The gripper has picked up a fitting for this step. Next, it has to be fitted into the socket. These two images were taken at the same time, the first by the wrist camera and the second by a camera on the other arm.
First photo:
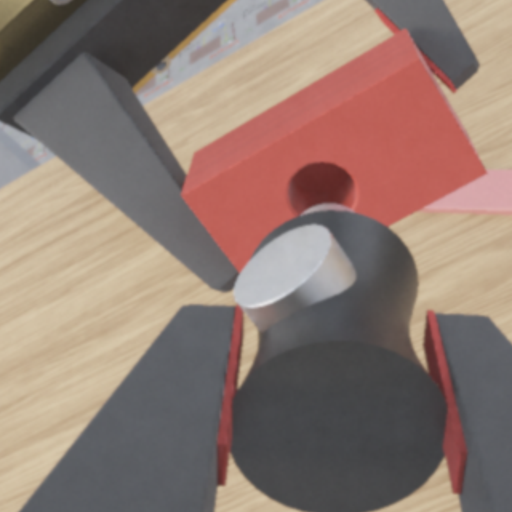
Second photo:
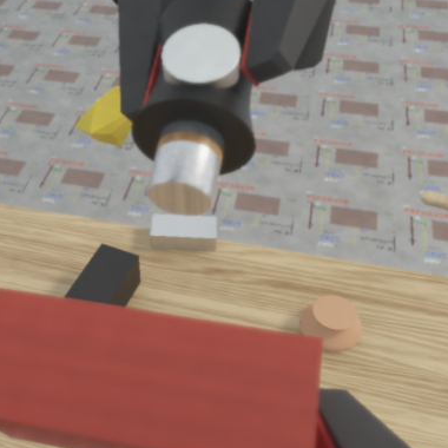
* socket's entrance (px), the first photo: [322, 194]
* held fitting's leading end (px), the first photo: [329, 237]
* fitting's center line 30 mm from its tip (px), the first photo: [337, 408]
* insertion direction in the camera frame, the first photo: [0.00, -0.36, 0.93]
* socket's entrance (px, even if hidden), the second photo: [174, 340]
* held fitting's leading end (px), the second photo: [179, 199]
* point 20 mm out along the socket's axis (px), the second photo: [197, 216]
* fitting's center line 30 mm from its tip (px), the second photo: [212, 48]
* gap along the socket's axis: 20.5 mm
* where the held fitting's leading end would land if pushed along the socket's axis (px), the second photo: [153, 329]
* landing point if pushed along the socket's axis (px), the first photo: [324, 167]

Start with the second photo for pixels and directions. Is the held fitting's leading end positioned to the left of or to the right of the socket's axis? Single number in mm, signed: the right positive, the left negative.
-3.1

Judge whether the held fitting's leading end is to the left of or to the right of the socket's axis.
left

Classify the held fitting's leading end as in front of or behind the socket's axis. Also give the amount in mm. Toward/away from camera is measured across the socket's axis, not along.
in front, 3.2 mm

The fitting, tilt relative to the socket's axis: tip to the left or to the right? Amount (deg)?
left, 1°

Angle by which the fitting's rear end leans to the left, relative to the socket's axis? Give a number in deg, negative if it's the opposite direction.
-1
